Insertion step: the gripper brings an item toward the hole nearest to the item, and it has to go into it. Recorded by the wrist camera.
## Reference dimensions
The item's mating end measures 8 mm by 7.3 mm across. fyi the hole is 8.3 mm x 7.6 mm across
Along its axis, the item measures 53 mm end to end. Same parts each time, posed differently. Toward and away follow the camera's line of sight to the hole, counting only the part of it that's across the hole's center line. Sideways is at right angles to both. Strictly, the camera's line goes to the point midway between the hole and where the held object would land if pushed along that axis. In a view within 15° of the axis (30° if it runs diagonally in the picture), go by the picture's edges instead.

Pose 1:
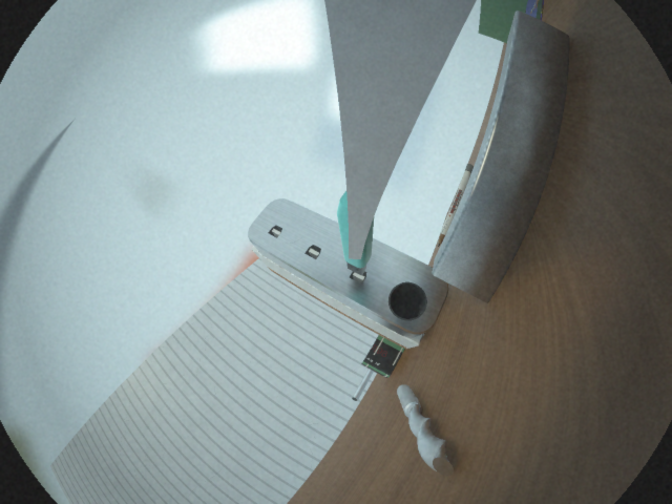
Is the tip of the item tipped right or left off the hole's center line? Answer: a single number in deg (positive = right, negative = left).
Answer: 0
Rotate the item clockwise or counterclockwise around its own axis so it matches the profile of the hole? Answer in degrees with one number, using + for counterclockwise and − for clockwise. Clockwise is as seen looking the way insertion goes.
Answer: 0
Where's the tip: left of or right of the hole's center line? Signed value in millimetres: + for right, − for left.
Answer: 0
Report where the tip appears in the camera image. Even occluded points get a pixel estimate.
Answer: (358, 266)
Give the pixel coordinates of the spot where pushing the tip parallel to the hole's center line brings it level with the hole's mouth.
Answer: (358, 275)
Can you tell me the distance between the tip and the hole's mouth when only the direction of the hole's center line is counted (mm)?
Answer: 13

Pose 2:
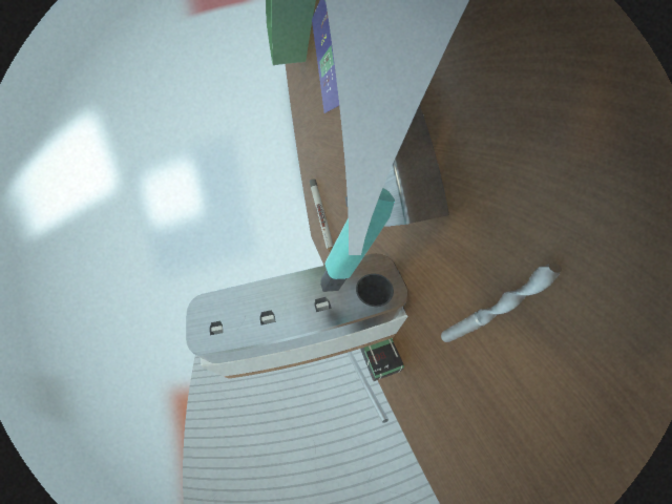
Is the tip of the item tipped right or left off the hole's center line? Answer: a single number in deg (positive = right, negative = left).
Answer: -21
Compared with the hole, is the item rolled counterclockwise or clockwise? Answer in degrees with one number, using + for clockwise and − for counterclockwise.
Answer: -1
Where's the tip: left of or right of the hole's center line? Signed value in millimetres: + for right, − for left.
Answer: 4
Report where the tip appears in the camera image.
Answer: (328, 284)
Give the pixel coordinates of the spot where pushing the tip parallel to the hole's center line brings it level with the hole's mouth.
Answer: (329, 302)
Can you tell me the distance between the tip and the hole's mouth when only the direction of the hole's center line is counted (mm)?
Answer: 18

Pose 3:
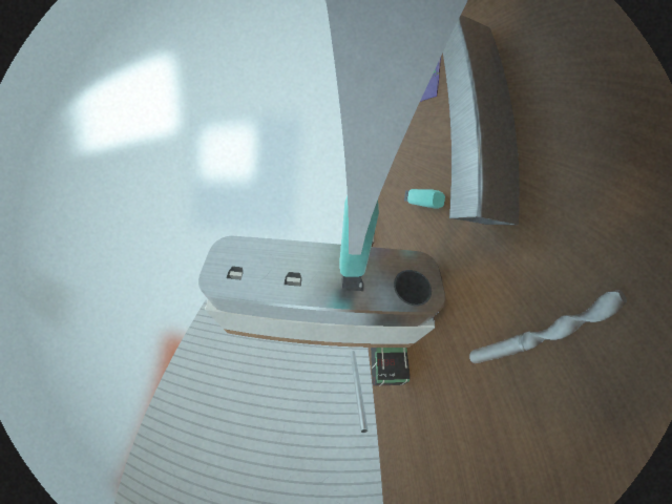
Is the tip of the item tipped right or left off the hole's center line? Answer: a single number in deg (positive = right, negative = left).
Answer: 3
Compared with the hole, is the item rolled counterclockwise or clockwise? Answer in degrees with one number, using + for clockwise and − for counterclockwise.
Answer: -6
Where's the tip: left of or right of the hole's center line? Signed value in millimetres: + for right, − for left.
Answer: -3
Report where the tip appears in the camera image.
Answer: (349, 281)
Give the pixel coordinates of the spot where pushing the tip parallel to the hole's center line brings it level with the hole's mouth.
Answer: (349, 283)
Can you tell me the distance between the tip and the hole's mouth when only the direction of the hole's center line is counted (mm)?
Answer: 2

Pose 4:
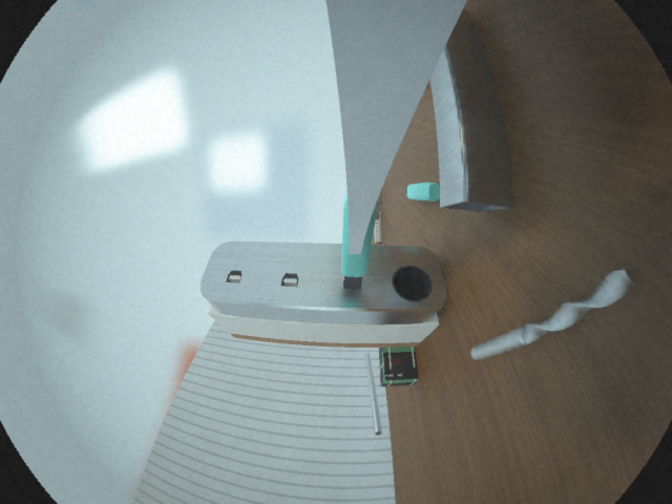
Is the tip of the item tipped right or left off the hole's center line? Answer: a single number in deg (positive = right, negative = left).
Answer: 0
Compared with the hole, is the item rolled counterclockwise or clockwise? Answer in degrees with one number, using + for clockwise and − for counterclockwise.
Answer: 0
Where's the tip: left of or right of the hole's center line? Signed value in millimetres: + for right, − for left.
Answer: 0
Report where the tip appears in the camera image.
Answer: (352, 281)
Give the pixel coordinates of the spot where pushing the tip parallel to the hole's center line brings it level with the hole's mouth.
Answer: (352, 282)
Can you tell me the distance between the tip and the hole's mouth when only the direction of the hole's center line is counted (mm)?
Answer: 0

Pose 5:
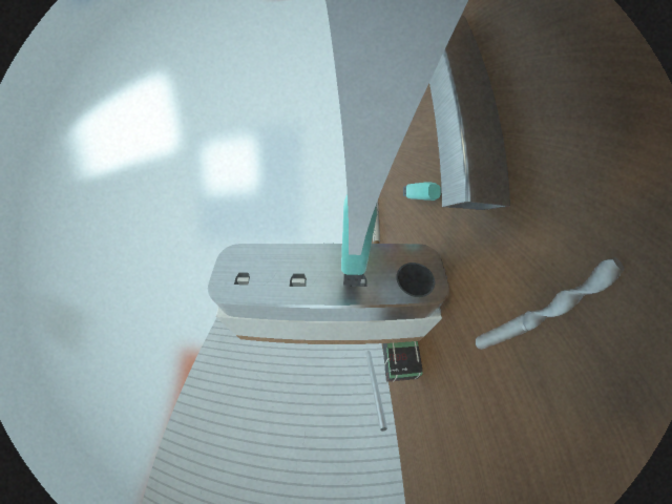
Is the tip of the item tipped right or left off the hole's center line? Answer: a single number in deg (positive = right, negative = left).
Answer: -1
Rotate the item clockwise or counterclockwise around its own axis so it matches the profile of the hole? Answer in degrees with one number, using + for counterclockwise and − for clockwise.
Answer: 2
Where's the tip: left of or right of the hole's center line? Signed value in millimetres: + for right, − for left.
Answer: -3
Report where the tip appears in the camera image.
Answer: (351, 278)
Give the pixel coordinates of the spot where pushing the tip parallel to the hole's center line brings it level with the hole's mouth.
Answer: (351, 282)
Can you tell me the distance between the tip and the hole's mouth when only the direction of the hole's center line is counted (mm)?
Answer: 3

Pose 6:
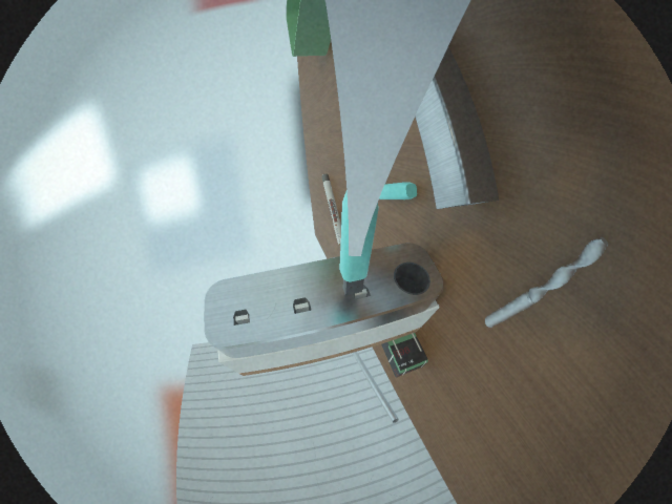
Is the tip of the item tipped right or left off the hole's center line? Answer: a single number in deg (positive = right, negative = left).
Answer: 2
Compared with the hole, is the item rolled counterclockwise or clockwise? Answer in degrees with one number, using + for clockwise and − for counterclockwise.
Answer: 1
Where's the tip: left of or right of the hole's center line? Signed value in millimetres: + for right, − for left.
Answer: -5
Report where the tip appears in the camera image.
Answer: (351, 287)
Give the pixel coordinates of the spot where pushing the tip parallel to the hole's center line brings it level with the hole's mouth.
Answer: (350, 294)
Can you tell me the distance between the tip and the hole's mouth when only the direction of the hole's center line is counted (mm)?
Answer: 6

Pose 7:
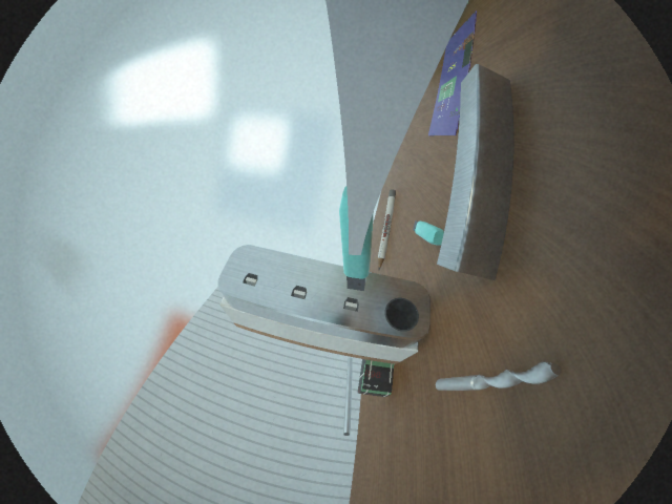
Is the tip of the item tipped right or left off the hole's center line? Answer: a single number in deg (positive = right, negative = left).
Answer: 11
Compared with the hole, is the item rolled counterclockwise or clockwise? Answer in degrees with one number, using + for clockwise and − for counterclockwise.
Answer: 2
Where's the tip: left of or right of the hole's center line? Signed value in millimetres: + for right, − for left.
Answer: -1
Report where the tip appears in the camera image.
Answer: (357, 283)
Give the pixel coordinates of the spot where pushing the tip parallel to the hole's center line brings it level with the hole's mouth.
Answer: (349, 303)
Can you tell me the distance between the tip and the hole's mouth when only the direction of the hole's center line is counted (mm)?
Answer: 23

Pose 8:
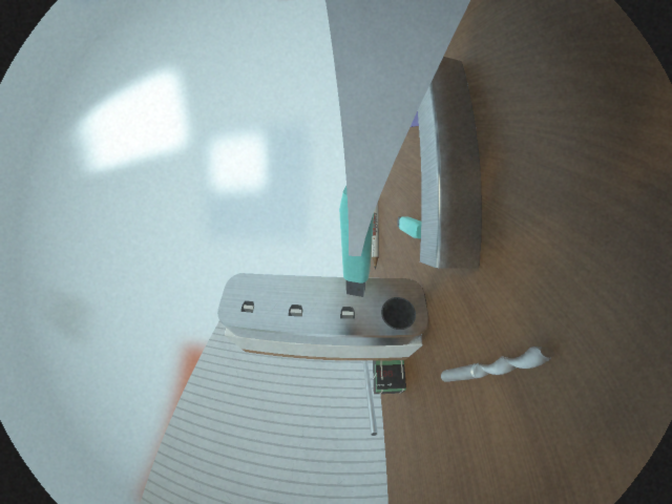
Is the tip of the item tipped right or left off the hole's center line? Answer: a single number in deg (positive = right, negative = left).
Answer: 4
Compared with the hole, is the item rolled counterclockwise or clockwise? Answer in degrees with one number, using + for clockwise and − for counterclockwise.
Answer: 13
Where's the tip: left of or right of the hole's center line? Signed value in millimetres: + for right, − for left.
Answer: 3
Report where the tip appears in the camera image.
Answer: (356, 289)
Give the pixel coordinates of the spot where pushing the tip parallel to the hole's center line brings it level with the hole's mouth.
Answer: (352, 313)
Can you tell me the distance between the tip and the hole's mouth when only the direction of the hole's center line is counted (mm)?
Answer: 29
